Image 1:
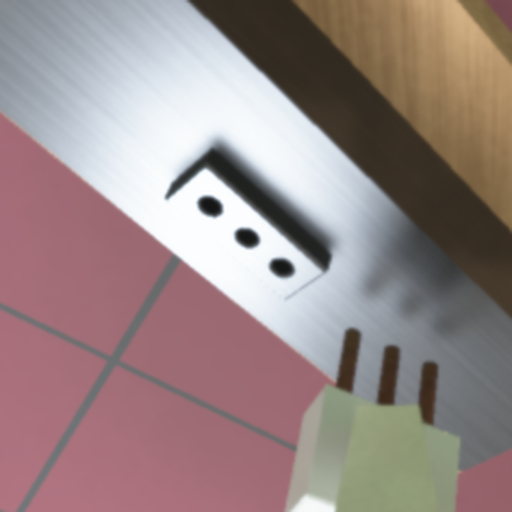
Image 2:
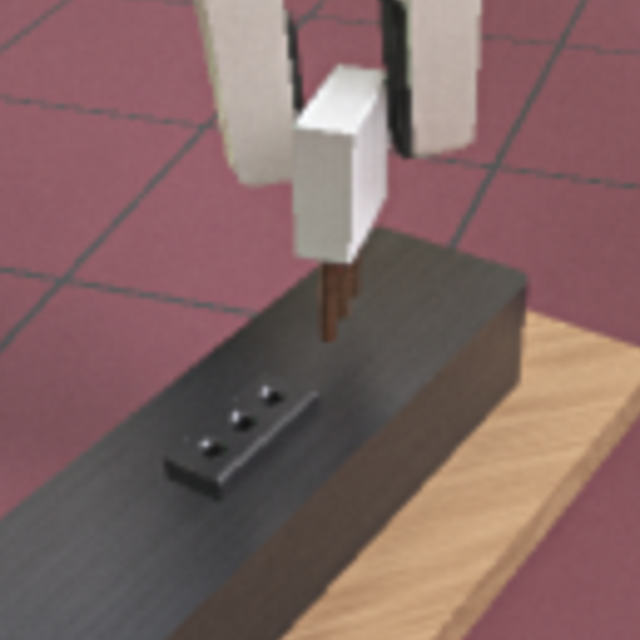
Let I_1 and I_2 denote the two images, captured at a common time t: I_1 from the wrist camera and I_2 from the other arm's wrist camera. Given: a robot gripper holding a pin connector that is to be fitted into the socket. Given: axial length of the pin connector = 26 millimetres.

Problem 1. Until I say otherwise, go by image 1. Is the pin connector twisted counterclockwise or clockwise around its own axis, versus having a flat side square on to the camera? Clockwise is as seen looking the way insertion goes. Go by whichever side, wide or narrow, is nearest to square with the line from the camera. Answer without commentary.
Clockwise
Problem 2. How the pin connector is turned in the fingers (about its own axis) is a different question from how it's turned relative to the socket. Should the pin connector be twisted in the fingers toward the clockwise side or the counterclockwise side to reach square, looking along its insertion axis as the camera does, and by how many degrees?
the counterclockwise side, 29 degrees
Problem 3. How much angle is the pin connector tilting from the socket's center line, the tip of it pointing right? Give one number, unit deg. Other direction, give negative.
-2
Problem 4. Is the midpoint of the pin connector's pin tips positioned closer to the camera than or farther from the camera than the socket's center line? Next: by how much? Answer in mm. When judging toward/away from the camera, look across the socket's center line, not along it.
9.9 mm farther
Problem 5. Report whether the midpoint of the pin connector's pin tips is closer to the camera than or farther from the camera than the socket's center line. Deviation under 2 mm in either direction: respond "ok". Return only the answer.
Farther
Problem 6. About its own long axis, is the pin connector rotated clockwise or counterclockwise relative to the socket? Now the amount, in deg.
19 degrees counterclockwise
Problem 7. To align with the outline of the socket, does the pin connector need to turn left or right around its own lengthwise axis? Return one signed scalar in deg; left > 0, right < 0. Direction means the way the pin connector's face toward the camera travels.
-19
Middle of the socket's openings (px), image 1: (247, 237)
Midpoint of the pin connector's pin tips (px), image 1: (392, 350)
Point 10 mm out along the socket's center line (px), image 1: (225, 299)
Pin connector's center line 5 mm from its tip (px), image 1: (388, 382)
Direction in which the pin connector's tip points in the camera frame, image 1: [0.07, -0.79, 0.61]
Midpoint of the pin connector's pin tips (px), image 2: (340, 315)
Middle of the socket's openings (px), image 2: (242, 421)
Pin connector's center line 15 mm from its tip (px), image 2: (342, 193)
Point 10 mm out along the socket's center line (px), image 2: (234, 342)
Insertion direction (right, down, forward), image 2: [0.01, 0.72, 0.70]
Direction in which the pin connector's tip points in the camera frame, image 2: [-0.04, 0.75, 0.67]
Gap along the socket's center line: 0.7 mm
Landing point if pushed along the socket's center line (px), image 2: (340, 320)
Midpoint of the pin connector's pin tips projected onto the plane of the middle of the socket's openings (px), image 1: (393, 346)
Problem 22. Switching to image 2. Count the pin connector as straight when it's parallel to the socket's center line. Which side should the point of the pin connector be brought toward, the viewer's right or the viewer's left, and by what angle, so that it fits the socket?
The viewer's right, 3°
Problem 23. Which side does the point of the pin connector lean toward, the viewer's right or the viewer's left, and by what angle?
The viewer's left, 3°
